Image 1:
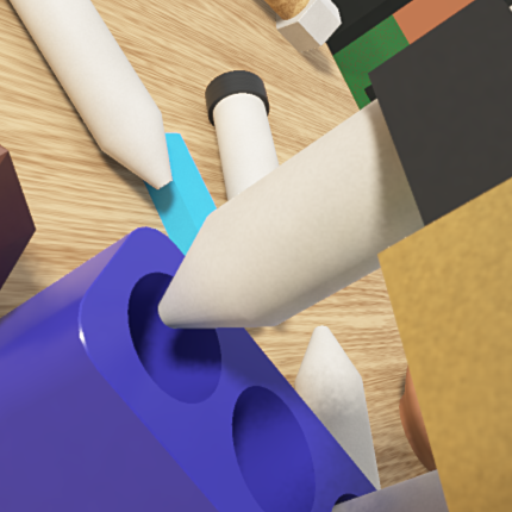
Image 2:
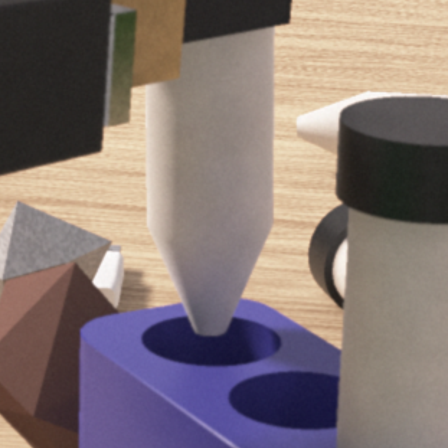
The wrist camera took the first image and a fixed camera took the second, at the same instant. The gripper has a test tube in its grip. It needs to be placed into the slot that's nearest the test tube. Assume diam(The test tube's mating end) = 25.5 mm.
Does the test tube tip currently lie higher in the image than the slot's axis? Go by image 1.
Yes
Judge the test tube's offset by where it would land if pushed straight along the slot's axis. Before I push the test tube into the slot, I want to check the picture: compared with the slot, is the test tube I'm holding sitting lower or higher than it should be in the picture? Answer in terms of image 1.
higher
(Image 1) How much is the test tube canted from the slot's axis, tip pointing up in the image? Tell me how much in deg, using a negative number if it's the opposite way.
-2
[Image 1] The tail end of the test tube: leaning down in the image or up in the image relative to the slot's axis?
Up
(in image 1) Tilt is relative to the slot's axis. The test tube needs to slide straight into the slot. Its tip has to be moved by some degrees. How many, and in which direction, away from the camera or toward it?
2 degrees, toward the camera.
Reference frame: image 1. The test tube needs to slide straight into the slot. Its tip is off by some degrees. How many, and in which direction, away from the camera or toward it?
2 degrees, away from the camera.
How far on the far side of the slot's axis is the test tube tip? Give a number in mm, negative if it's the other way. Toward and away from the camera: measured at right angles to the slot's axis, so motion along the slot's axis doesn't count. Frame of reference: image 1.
0
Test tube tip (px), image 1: (169, 314)
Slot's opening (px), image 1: (177, 334)
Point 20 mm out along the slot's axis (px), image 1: (248, 295)
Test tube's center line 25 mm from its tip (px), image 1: (254, 261)
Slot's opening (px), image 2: (211, 340)
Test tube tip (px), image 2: (210, 330)
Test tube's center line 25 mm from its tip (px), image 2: (210, 213)
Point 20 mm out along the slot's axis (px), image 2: (214, 246)
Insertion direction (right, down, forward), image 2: [-0.04, 0.94, 0.34]
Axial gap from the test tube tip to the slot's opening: 0 mm
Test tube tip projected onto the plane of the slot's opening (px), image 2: (210, 331)
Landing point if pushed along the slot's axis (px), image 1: (168, 314)
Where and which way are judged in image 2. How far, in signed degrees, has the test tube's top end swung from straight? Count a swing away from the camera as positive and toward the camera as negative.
+2°
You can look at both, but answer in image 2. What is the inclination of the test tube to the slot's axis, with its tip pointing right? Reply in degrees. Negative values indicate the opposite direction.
+2
